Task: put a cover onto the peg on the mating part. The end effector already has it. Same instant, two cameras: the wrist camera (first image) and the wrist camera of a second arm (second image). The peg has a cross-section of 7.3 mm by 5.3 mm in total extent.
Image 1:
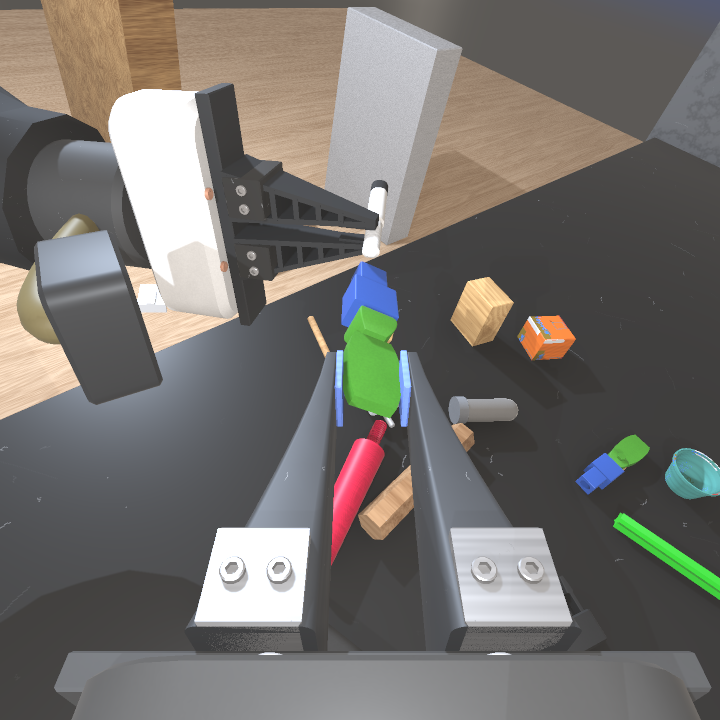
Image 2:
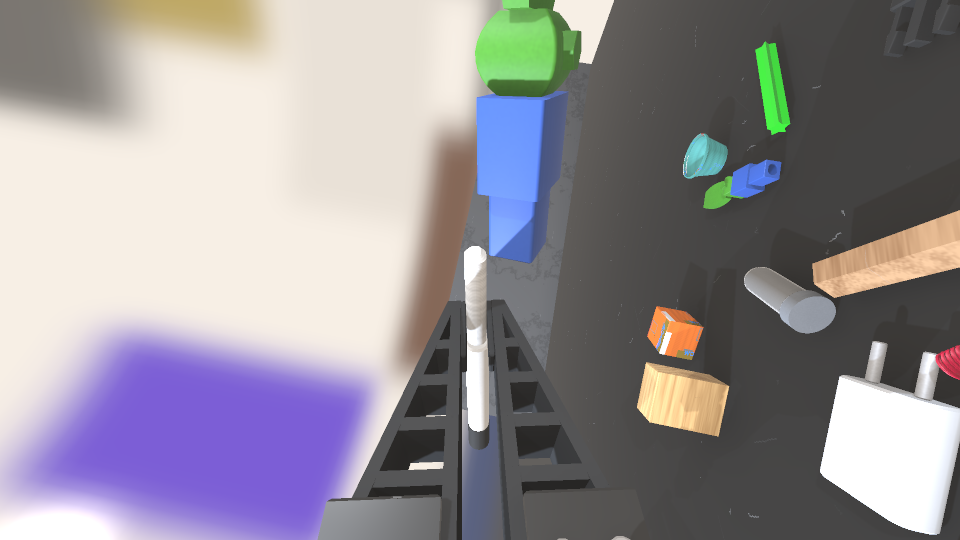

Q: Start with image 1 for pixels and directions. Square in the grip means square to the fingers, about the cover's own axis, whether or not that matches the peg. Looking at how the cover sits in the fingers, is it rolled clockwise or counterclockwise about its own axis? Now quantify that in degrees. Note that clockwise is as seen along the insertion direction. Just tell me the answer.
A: Clockwise, 26 degrees

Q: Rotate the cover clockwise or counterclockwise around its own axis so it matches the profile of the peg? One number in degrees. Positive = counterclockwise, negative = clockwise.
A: 26

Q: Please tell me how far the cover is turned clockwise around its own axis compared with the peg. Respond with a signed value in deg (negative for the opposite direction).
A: 26

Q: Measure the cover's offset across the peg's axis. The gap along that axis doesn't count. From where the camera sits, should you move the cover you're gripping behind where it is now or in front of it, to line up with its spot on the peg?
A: In front

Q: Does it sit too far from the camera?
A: Yes.

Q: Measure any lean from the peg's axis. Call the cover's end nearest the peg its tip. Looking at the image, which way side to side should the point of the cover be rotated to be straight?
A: Right

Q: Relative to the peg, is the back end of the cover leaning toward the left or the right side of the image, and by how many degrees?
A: Toward the right side, 5 degrees
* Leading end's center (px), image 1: (368, 275)
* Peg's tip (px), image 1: (370, 253)
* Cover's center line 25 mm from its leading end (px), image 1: (369, 308)
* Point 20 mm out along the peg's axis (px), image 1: (367, 277)
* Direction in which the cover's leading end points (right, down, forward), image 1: [0.00, -0.64, 0.77]
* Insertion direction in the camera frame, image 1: [0.08, -0.64, 0.77]
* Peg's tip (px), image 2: (475, 250)
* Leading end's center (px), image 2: (518, 248)
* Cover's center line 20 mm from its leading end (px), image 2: (522, 162)
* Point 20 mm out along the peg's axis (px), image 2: (473, 167)
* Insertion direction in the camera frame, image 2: [0.01, 0.83, 0.56]
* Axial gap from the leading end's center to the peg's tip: 1 mm
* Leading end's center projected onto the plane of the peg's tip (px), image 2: (518, 251)
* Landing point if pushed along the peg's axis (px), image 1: (368, 274)
